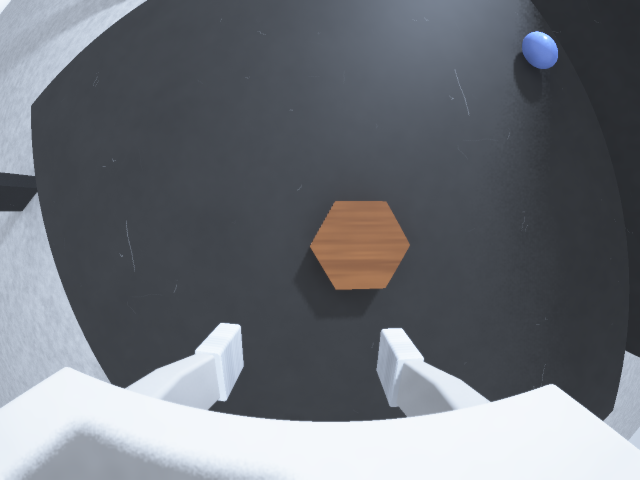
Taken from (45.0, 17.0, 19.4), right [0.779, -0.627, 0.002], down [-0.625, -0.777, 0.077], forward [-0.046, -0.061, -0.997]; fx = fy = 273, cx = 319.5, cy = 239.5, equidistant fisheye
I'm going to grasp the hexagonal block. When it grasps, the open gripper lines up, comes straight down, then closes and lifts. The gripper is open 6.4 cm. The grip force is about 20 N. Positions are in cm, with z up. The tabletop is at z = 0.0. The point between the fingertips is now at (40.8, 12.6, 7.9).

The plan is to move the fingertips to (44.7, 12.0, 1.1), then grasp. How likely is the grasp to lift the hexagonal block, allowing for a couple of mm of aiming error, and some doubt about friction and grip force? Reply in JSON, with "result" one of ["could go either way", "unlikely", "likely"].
{"result": "could go either way"}

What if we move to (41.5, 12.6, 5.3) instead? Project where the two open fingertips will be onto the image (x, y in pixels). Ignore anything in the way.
(262, 320) and (377, 322)

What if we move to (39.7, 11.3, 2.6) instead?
(264, 334) and (359, 336)
